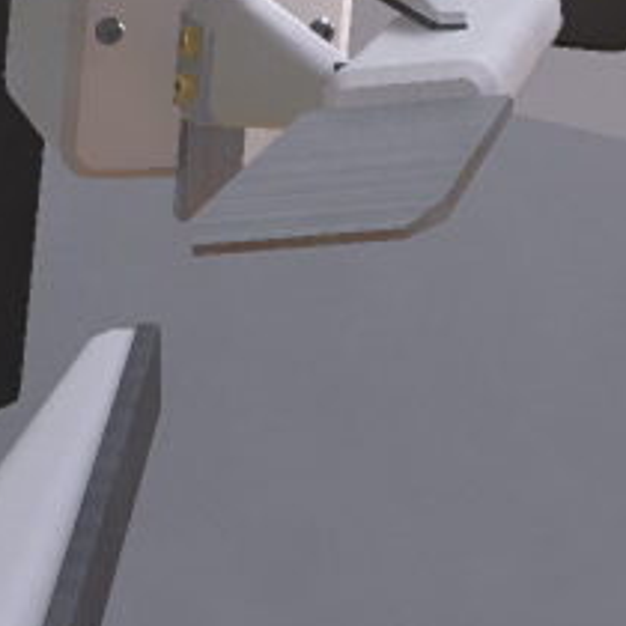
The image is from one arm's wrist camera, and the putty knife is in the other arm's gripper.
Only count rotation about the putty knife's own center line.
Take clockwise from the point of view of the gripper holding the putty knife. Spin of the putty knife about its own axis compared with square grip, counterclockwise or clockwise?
clockwise
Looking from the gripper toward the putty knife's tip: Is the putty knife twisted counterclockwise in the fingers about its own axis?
no
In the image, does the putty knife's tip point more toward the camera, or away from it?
toward
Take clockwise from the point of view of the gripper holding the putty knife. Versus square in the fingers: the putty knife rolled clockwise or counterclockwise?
clockwise
